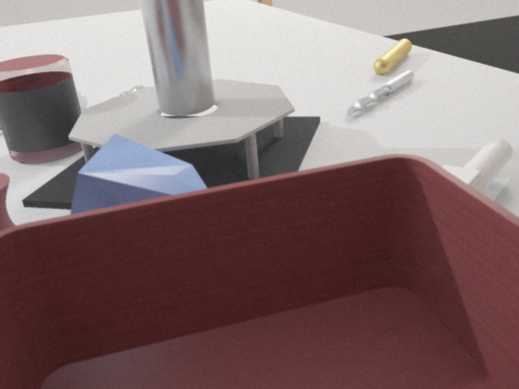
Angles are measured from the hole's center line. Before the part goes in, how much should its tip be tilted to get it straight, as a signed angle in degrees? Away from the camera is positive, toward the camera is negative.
-7°
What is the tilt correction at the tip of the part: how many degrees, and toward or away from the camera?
7° toward the camera
